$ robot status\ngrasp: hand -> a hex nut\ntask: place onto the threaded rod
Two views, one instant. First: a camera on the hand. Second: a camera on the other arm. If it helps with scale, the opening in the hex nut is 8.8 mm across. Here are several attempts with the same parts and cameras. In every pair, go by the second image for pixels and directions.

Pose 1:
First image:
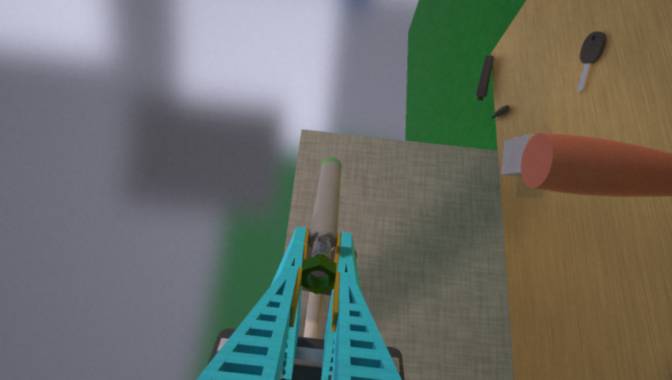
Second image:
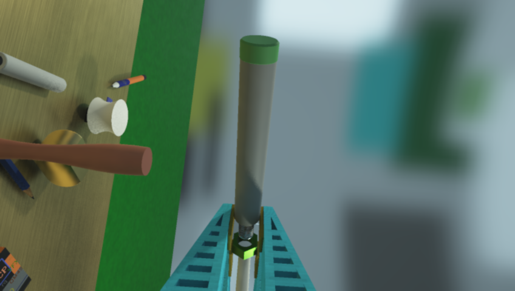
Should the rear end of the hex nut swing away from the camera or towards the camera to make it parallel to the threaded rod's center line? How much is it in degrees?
0°
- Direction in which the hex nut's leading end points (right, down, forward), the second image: [0.07, -0.83, -0.55]

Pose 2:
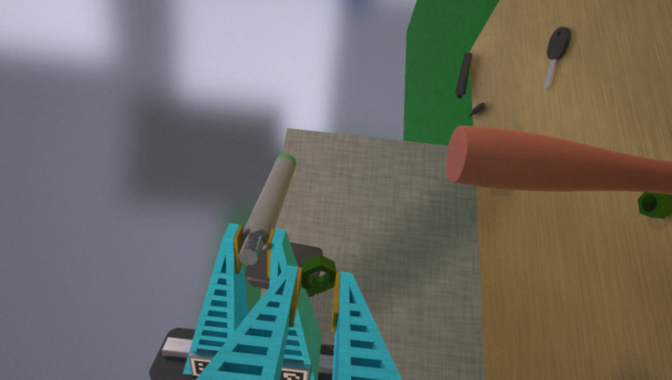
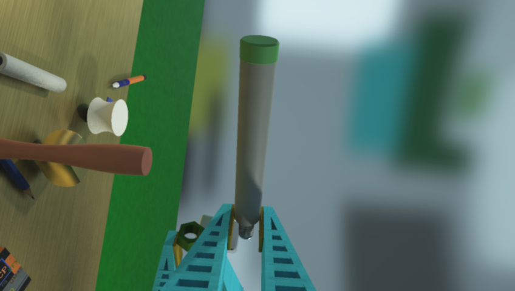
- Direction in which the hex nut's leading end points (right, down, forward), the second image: [0.23, -0.82, -0.52]

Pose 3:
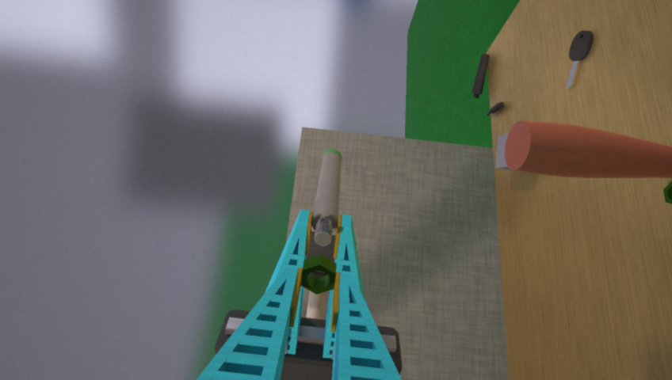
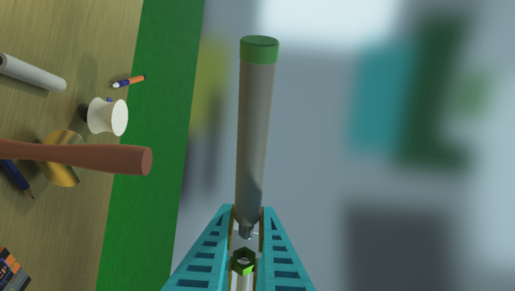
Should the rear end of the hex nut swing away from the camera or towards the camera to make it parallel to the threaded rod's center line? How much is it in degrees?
0°
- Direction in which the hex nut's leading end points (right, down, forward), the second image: [0.07, -0.83, -0.55]
